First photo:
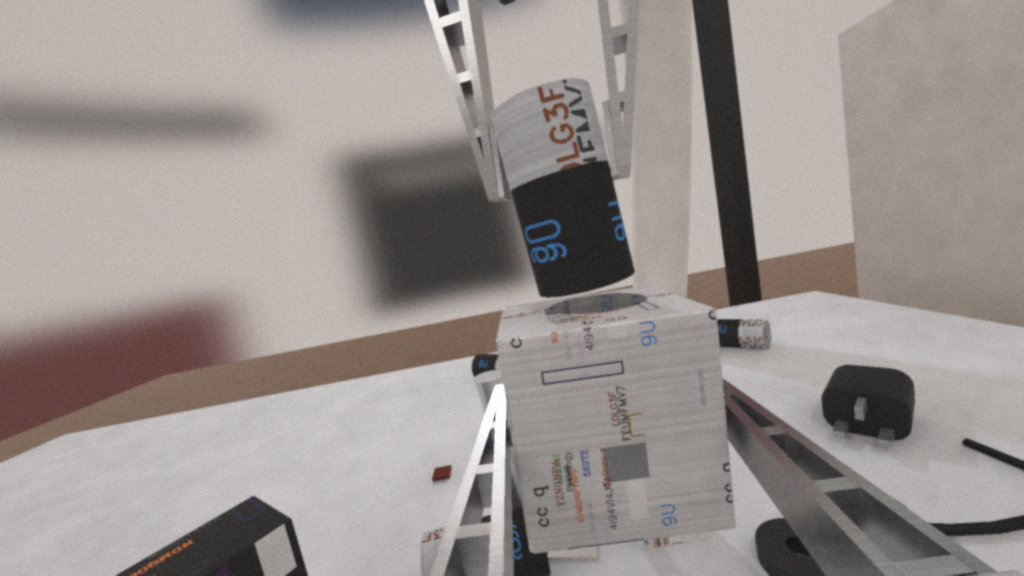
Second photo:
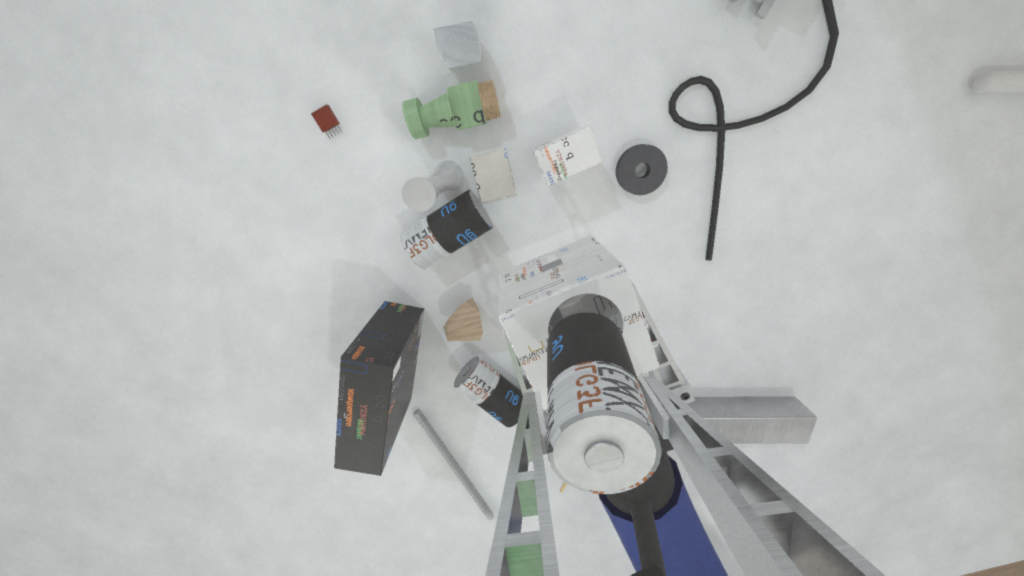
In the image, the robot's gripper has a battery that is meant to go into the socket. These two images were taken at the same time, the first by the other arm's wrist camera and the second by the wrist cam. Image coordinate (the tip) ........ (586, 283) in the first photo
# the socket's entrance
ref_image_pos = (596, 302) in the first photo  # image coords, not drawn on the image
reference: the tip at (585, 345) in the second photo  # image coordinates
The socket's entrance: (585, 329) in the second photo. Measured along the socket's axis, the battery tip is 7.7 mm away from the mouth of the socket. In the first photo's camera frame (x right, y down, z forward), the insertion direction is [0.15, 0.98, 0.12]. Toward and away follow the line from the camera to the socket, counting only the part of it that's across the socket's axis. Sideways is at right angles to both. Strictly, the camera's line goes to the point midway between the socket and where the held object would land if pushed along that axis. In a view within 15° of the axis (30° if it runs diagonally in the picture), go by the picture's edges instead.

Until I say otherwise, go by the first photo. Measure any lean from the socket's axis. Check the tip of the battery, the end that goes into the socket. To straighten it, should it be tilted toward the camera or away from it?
Toward the camera
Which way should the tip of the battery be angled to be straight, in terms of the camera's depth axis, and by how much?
Toward the camera, 2°
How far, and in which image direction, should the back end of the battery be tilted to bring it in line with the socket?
7° to the right
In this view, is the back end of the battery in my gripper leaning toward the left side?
Yes
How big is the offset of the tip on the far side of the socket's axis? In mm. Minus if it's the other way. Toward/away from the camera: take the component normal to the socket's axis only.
-4
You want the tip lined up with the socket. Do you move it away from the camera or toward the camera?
Away
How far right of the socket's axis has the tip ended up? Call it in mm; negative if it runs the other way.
-3
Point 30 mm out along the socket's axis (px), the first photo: (585, 217)
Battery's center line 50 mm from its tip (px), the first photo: (548, 137)
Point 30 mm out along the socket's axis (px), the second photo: (602, 363)
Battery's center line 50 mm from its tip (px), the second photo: (599, 428)
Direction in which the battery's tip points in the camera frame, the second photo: [0.08, -0.39, 0.92]
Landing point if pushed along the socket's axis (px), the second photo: (581, 337)
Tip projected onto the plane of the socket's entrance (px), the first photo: (589, 305)
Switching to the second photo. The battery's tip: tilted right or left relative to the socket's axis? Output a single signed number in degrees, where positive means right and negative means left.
7
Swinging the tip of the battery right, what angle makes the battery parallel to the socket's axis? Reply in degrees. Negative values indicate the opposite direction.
-7
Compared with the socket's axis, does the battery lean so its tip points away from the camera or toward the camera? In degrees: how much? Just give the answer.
Toward, 1 deg
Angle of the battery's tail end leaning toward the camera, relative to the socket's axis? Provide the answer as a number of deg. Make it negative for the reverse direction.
-1
